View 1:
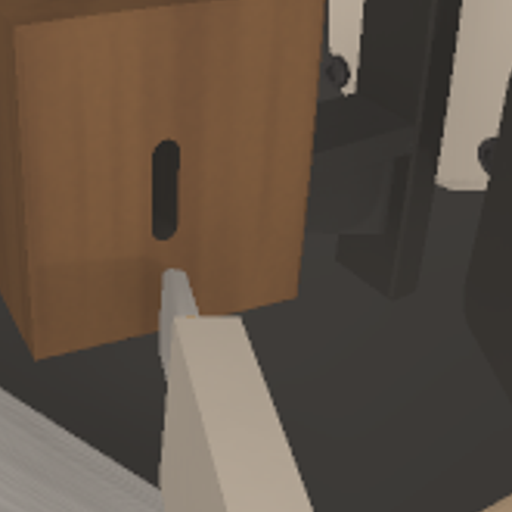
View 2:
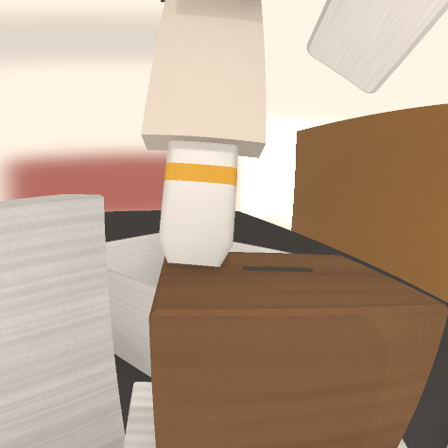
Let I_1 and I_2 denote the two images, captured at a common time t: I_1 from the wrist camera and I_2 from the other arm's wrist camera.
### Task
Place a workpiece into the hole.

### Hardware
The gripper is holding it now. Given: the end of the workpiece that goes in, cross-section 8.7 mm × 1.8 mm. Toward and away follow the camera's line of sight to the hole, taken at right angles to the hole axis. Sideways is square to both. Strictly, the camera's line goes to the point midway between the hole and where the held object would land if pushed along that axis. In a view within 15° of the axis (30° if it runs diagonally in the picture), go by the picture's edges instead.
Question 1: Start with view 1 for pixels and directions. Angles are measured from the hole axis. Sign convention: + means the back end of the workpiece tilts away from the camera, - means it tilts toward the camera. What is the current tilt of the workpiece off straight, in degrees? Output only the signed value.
-12.1
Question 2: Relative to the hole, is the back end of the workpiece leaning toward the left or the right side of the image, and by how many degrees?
Toward the left side, 10.1 degrees
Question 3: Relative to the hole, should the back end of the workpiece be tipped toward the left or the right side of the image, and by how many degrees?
Toward the right side, 10.1 degrees
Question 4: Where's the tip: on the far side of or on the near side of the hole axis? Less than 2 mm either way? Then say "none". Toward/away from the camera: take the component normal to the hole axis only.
far side
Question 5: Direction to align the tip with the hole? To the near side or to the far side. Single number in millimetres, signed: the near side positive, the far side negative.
8.9
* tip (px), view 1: (168, 299)
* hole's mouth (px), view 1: (165, 191)
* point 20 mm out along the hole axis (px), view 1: (285, 330)
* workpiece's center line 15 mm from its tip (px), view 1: (197, 403)
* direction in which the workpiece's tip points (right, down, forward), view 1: [-0.07, -0.50, 0.86]
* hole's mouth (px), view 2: (278, 269)
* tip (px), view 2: (193, 264)
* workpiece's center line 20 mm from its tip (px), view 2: (205, 111)
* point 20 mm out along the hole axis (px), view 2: (283, 105)
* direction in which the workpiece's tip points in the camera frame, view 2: [-0.08, 1.00, 0.02]
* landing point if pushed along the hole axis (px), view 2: (193, 268)
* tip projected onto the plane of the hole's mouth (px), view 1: (166, 297)
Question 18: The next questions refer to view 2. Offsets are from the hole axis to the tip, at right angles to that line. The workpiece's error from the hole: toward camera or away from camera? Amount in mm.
Toward camera, 2.3 mm.
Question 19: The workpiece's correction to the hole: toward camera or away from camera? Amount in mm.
Away from camera, 2.3 mm.
